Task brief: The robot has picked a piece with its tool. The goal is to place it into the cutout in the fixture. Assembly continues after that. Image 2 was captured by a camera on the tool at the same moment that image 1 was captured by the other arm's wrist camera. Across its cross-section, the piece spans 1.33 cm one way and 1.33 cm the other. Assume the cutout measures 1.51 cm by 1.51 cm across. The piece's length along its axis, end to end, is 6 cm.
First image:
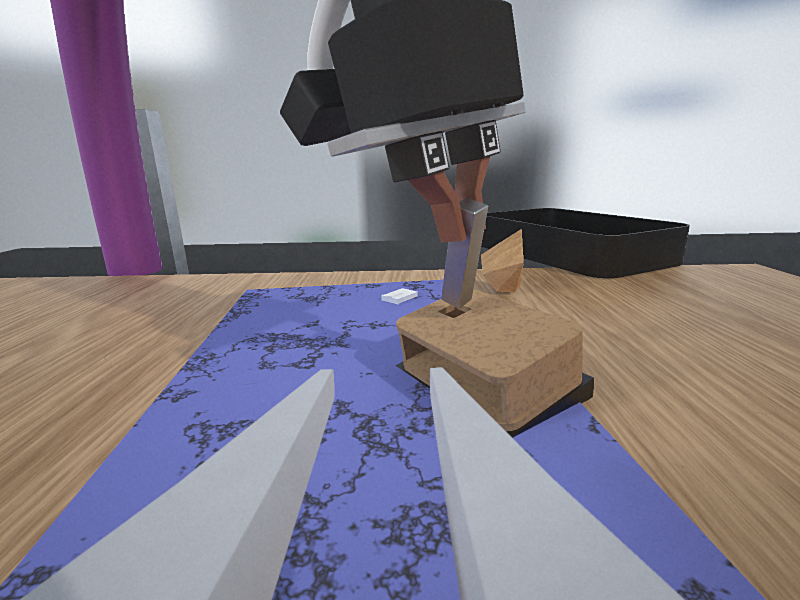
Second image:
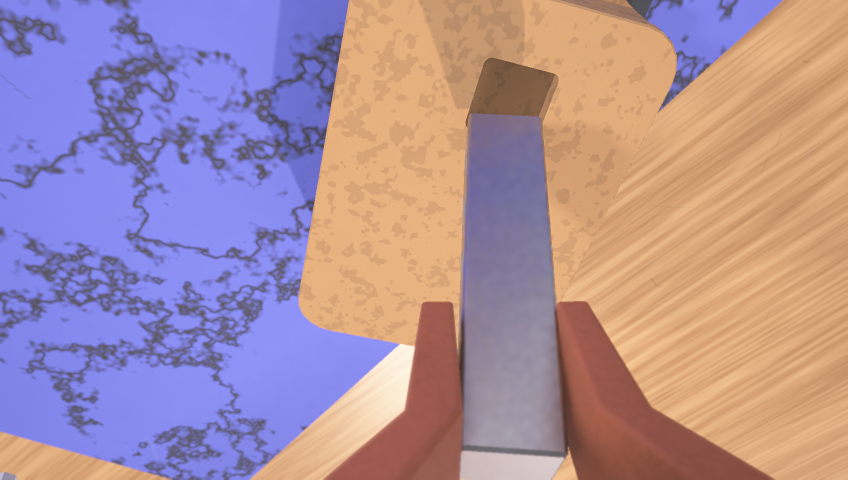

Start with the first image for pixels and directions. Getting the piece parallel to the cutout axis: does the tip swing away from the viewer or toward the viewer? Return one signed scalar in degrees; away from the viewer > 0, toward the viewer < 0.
-14
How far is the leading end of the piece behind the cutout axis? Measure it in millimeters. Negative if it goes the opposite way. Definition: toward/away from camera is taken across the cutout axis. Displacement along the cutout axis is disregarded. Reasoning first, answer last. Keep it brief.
The first image: tip at [456, 299], cutout at [454, 310]
The second image: tip at [501, 140], cutout at [511, 102]
Let g be the gap along the axis, d the offset away from the first image's camera, and s the offset to the right in the first image
s ≈ 1.7 mm
In the first image it looks 6.0 mm out along the axis: 0.9 g + 0.44 d = 6.0
In the second image it looks -3.7 mm across the axis (right is positive): 0.95 d + 0.3 s = -3.7
Solving: g = 8.8 mm, d = -4.4 mm
=> -4.4
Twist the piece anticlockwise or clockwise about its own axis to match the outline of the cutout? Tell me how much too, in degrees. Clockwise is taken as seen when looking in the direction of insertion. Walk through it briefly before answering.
Across its tip, its midline runs from [447, 295] to [464, 304]
Matched to the cutout, that would run from [449, 294] to [463, 305]
So it's rolled about 13° anticlockwise
=> clockwise, 13 degrees
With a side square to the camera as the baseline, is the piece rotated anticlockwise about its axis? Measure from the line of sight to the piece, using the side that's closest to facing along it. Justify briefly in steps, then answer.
Across its tip, its midline runs from [447, 295] to [464, 304]
Square to the camera, that would run from [446, 298] to [466, 301]
So it's rolled about 30° clockwise
=> no
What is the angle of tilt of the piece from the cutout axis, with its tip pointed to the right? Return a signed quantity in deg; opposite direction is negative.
-12
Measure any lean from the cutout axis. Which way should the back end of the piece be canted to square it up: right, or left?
It should be canted left.
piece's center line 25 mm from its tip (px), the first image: [461, 264]
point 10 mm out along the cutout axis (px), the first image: [452, 295]
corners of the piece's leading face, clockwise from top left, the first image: [441, 299], [453, 291], [470, 299], [458, 309]
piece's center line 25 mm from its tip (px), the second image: [503, 246]
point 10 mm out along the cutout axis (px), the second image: [517, 123]
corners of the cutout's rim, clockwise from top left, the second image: [486, 55], [561, 75], [533, 145], [463, 127]
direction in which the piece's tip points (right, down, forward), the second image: [0.07, -0.80, 0.60]
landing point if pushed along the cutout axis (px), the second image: [497, 121]
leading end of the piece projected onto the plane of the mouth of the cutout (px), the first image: [457, 313]
